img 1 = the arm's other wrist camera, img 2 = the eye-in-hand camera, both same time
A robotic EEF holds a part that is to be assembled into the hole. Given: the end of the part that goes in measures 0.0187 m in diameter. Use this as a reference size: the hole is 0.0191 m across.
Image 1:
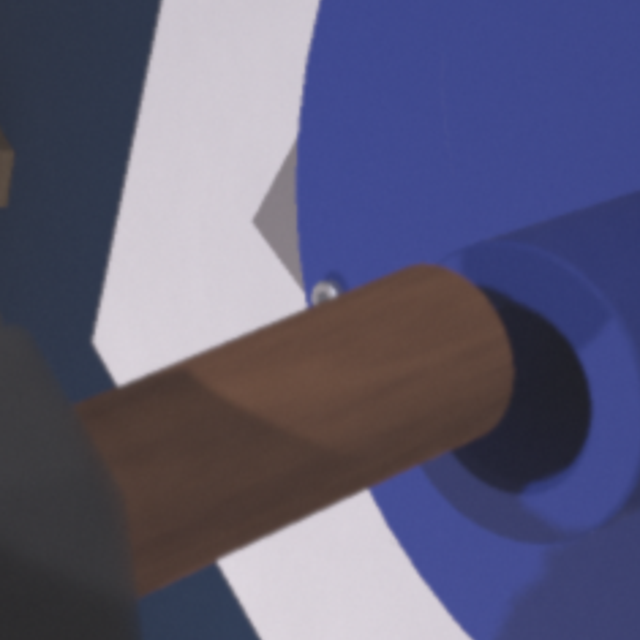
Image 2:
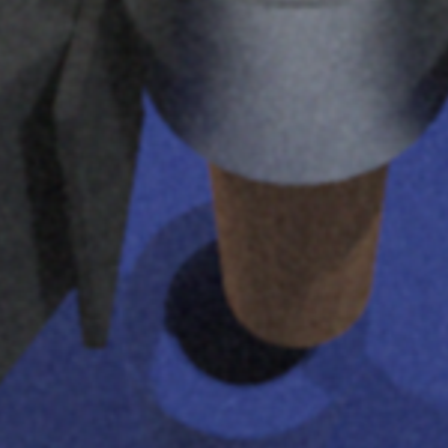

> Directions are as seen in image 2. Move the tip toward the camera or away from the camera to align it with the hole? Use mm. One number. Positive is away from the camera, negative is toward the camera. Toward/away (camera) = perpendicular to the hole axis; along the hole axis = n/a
-3.4

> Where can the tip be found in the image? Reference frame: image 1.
[437, 353]

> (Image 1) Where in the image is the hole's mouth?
[504, 398]

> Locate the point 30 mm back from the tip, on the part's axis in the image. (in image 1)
[196, 461]

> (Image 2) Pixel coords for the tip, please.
[298, 274]

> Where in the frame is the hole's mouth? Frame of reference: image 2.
[245, 310]

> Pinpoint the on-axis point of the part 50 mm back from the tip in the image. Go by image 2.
[298, 83]

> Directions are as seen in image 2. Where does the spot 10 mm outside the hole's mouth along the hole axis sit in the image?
[248, 284]

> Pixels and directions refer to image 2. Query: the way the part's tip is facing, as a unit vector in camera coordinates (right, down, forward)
[0.00, 0.51, 0.86]

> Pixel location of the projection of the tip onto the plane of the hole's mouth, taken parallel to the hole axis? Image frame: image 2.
[294, 293]

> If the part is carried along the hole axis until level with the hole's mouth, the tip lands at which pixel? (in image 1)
[491, 334]

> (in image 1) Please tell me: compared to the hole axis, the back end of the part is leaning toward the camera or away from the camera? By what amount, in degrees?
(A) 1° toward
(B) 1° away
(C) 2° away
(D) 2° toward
C

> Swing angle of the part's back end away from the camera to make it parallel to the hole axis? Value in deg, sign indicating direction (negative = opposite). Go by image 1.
-2

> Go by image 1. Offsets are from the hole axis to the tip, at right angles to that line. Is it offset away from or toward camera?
Toward

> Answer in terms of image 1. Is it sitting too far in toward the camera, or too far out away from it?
Too far in toward the camera
